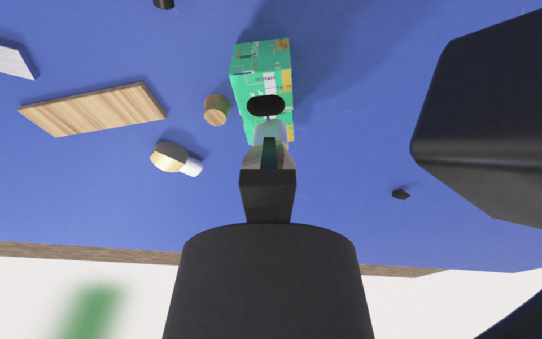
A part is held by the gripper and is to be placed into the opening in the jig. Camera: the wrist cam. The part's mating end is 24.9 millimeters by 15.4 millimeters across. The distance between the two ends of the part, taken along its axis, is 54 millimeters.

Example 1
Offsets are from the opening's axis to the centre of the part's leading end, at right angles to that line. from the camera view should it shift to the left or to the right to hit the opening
to the left
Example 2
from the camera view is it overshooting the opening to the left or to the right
to the right
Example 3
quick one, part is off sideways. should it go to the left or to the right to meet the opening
to the left
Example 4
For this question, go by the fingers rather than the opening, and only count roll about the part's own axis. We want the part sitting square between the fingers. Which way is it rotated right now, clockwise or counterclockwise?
Right now it's rotated counterclockwise, by 25°.
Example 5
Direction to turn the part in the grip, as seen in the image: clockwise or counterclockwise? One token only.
clockwise
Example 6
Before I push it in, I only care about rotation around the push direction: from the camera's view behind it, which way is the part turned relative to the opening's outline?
Counterclockwise
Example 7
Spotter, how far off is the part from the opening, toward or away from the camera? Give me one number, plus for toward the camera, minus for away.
-11 mm
